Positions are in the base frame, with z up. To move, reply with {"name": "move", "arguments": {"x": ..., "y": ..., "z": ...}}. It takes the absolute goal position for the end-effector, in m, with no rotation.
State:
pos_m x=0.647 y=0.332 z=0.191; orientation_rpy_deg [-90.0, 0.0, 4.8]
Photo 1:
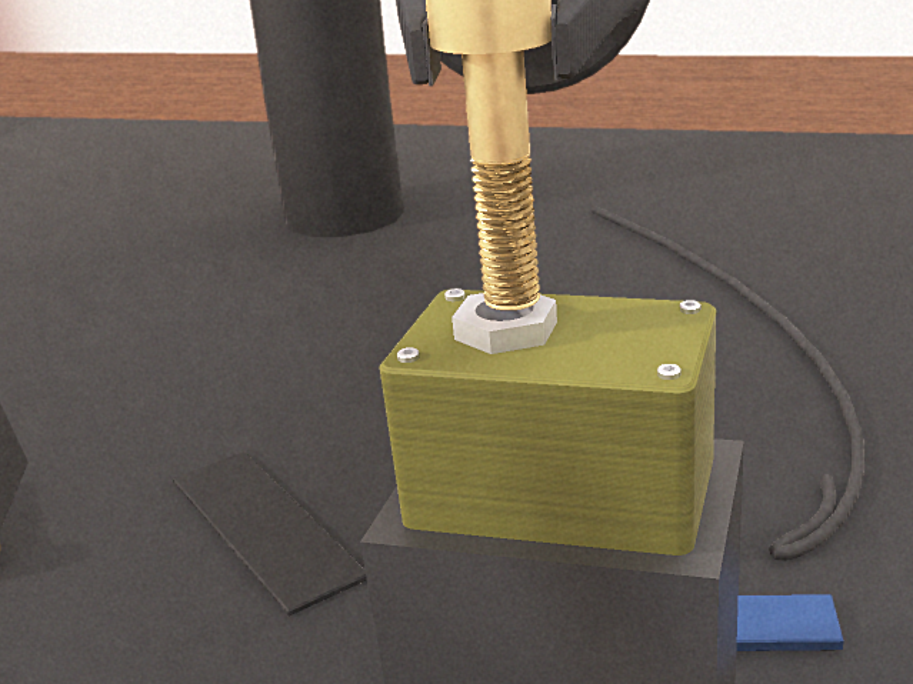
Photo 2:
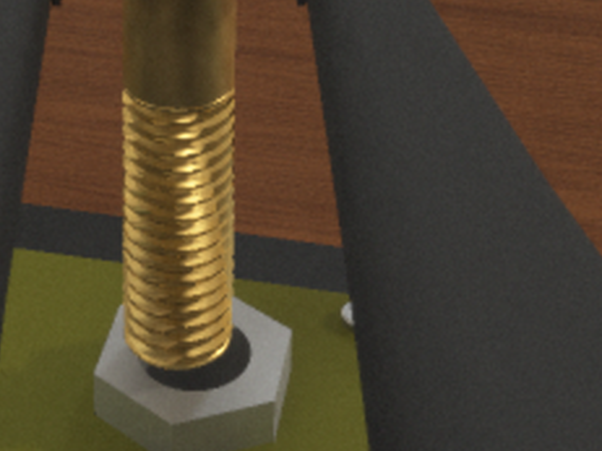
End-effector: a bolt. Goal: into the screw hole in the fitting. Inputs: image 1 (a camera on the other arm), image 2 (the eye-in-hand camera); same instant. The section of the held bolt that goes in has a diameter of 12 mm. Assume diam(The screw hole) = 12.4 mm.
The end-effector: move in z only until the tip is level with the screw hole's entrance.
{"name": "move", "arguments": {"x": 0.647, "y": 0.332, "z": 0.189}}
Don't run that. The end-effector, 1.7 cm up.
{"name": "move", "arguments": {"x": 0.647, "y": 0.332, "z": 0.208}}
